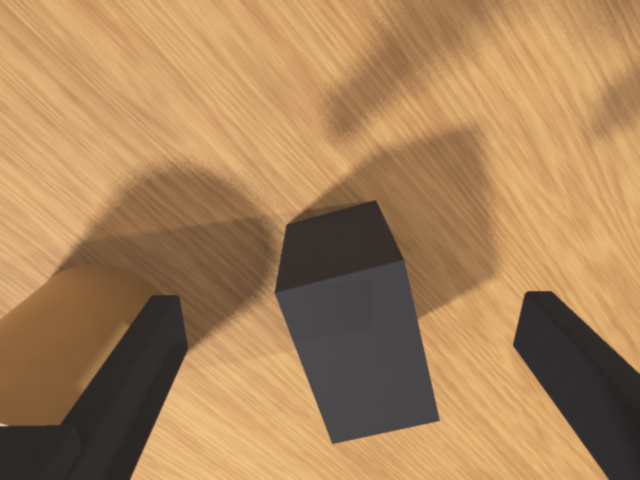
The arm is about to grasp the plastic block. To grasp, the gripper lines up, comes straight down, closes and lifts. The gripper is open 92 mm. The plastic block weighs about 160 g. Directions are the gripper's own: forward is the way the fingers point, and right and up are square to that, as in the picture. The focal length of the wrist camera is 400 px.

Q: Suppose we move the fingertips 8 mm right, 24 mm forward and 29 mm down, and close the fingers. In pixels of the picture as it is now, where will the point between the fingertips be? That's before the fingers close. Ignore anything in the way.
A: (367, 350)

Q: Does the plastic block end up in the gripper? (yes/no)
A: yes
